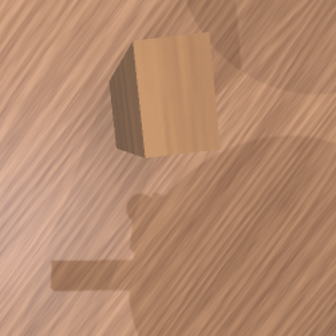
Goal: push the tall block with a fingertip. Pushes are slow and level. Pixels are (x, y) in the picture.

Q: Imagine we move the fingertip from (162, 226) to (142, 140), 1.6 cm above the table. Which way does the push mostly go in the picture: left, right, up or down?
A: up

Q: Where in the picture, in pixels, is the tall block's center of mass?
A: (150, 106)

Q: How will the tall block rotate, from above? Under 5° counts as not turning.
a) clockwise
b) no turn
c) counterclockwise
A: b
